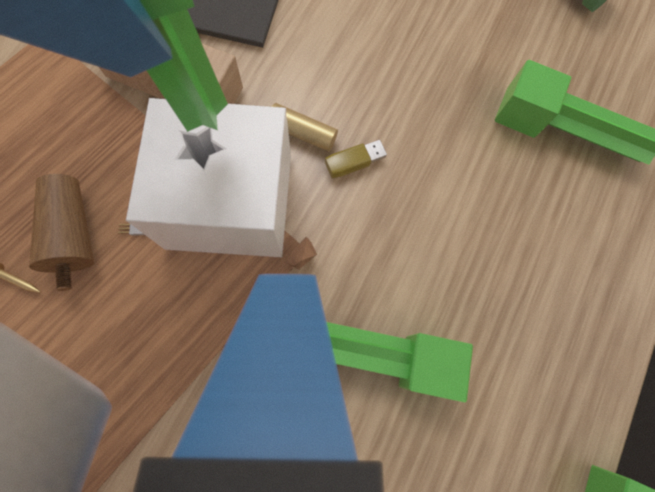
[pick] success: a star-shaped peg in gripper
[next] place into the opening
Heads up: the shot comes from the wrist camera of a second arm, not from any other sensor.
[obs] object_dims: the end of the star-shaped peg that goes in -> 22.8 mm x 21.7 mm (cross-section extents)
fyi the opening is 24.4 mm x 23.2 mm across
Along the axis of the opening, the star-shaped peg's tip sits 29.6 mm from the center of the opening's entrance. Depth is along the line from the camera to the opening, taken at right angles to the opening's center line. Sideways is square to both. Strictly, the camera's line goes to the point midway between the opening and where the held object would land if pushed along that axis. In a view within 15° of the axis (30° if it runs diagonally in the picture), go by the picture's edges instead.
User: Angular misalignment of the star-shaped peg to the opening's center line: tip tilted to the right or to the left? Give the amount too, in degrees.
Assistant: 3 degrees right

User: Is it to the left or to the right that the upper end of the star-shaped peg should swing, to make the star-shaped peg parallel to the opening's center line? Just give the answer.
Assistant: right

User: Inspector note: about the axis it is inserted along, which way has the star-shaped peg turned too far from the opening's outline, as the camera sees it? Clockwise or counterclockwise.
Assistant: counterclockwise

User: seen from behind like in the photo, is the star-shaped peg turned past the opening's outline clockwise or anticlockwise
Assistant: anticlockwise

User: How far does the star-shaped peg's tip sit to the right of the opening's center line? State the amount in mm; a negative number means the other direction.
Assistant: +9

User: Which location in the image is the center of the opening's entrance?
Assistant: (198, 146)

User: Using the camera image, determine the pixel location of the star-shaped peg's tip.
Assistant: (203, 112)

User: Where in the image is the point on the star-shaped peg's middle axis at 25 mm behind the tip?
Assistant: (184, 78)

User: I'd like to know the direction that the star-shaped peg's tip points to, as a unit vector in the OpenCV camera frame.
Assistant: [0.02, 0.25, 0.97]

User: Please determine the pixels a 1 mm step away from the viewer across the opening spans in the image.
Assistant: 1.7

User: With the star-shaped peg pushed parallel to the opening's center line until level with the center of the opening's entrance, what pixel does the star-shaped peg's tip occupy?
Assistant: (217, 143)

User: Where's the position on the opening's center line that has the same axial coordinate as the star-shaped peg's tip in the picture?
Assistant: (182, 115)
